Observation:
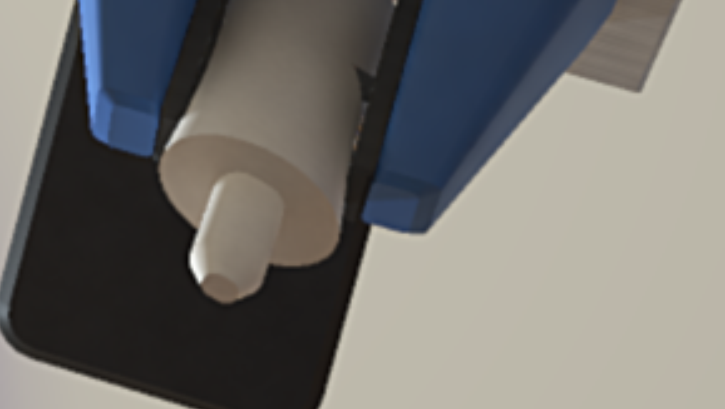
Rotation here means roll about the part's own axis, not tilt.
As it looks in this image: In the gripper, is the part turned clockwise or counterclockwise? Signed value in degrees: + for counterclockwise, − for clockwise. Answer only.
-17
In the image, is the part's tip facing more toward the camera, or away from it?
toward
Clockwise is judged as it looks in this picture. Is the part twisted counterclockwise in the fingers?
no
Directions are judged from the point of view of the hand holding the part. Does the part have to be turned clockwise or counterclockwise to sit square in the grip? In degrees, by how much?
clockwise, 17°
